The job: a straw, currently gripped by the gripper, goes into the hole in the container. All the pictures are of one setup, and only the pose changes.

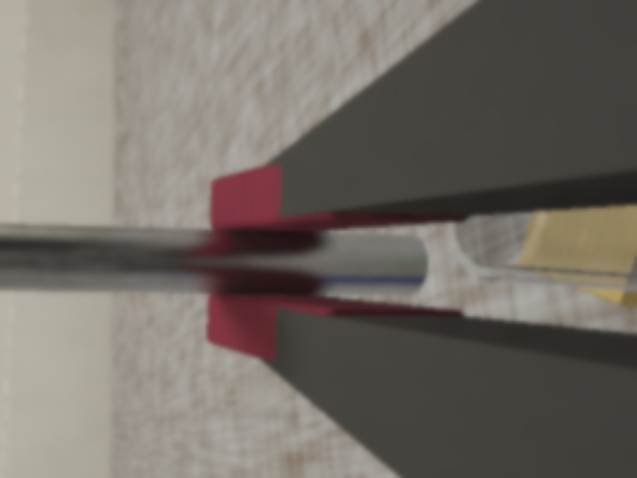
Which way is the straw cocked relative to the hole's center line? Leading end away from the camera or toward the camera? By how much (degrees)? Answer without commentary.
Away, 4°
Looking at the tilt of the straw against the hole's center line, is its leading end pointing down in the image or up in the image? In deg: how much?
Up, 3°
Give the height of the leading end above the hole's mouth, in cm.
1.32 cm

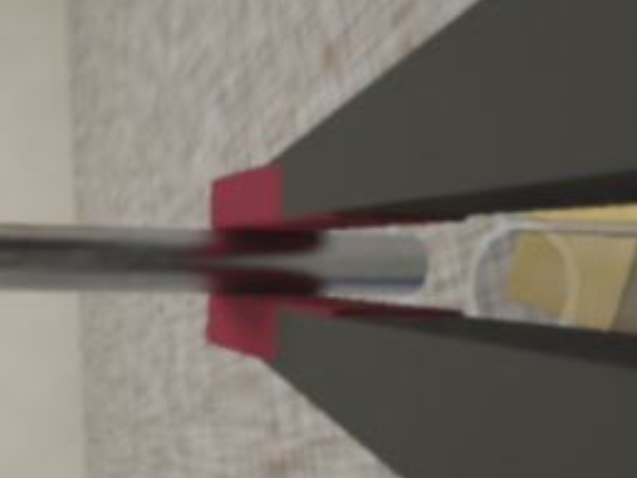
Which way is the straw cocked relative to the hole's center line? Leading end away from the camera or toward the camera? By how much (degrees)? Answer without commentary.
0°
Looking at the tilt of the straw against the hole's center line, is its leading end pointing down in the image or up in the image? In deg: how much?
0°
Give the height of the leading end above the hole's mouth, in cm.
1.79 cm

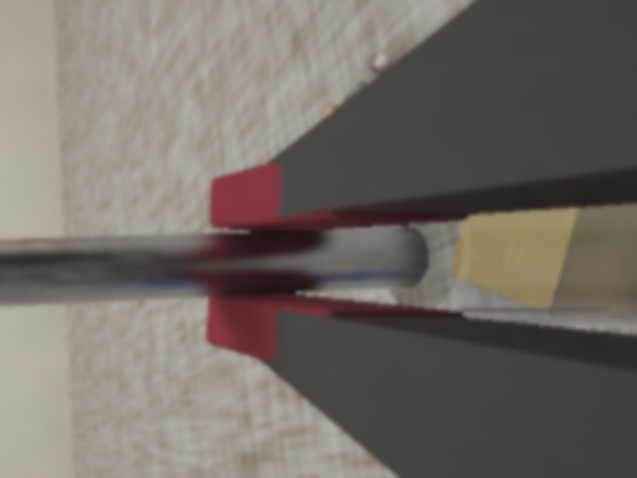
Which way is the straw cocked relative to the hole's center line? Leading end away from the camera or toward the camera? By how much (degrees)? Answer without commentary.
0°
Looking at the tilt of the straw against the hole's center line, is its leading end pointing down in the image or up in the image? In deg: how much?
Up, 3°
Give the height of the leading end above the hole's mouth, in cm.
0.04 cm

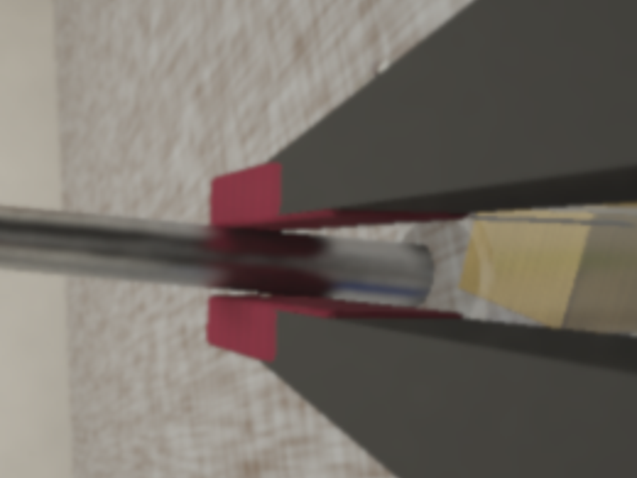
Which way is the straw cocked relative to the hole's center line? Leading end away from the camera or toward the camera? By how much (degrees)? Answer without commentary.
Toward, 9°
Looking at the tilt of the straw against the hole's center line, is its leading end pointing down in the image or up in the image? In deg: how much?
Down, 4°
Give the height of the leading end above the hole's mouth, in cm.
0.10 cm

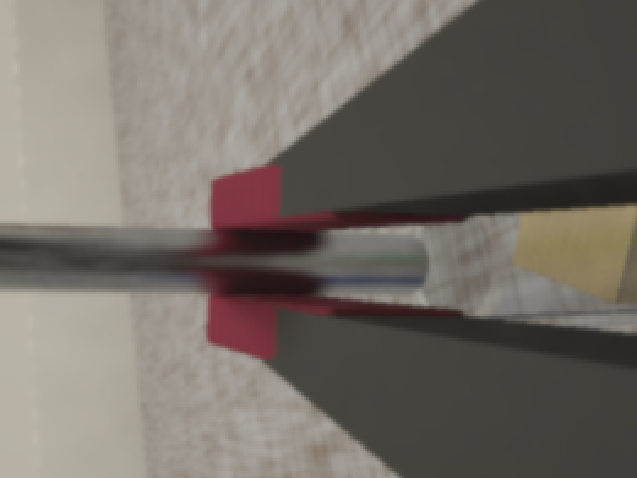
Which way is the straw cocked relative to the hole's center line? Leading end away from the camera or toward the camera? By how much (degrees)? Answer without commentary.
Away, 5°
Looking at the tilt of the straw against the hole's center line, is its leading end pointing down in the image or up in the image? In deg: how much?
Down, 3°
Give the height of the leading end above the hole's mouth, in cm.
0.60 cm

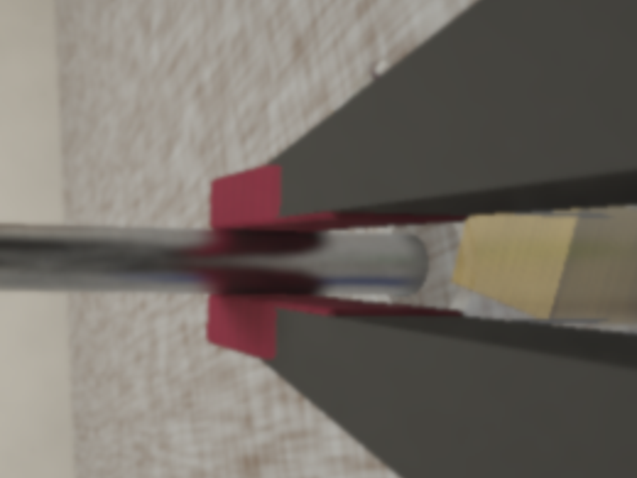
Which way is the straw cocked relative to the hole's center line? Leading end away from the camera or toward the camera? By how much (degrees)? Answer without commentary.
0°
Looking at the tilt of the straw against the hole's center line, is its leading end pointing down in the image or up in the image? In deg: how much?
0°
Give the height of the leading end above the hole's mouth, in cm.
0.23 cm

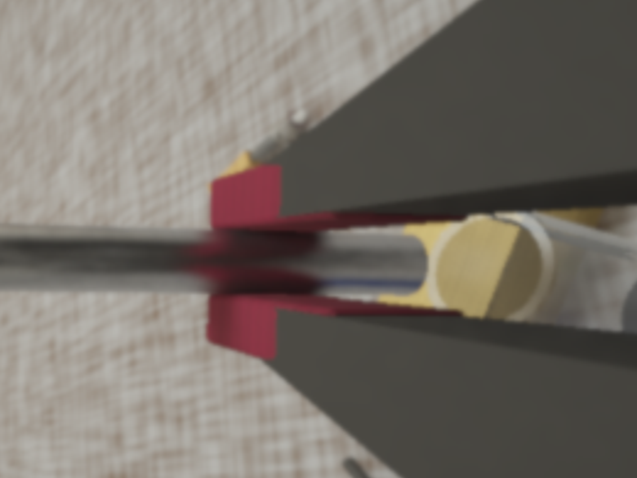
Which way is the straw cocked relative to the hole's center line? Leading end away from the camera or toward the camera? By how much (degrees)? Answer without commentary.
Toward, 14°
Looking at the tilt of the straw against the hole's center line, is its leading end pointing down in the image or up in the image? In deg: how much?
Up, 10°
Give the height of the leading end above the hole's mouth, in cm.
1.91 cm
